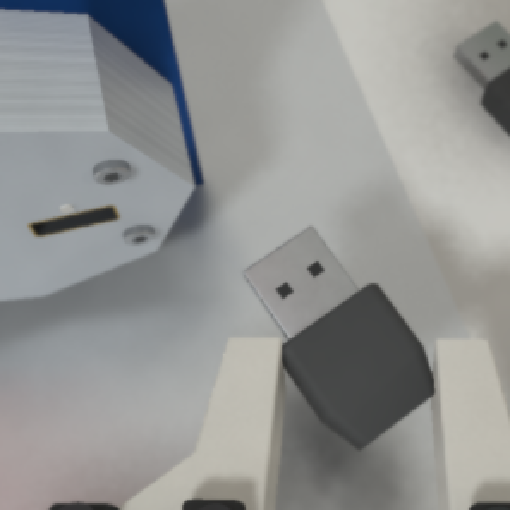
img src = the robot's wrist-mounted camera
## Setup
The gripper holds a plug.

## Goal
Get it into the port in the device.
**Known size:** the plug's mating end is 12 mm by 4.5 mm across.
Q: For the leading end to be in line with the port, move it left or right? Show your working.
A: Leading end at (277, 251), port at (74, 221)
Gap along the axis ≈ 16.2 mm
Pushed straight in, it lands at (252, 154)
Its miss has a component of 187.6 px right
Scale that way ≈ 6.66 px/mm
Offset = 187.6 / 6.66 = 28.2 mm
Answer: Left

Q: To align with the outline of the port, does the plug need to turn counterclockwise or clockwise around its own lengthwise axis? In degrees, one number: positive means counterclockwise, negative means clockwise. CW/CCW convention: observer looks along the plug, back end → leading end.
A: -3

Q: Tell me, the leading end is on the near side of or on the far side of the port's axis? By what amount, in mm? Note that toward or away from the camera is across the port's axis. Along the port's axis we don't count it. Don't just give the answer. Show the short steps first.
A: Leading end at (277, 251), port at (74, 221)
Gap along the axis ≈ 16.2 mm
Pushed straight in, it lands at (252, 154)
Its miss has a component of 30.5 px to the near side
Scale that way ≈ 2.87 px/mm
Offset = 30.5 / 2.87 = 10.6 mm
Answer: Near side, 10.6 mm

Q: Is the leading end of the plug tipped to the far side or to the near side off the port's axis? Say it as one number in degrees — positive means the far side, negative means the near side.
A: -4

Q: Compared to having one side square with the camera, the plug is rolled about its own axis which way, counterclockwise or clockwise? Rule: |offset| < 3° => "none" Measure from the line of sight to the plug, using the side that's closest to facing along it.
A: Clockwise

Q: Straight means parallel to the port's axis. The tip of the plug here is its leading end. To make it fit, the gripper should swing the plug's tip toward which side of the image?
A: Right

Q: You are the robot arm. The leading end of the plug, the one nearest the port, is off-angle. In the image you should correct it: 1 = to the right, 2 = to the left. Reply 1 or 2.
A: 1
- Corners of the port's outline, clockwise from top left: (29, 224), (112, 205), (118, 218), (37, 236)
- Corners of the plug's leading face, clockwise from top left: (241, 271), (312, 224), (311, 233), (244, 278)
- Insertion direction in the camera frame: [-0.27, -0.88, 0.39]
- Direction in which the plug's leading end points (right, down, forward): [-0.58, -0.78, 0.23]
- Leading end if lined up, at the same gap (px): (90, 318)
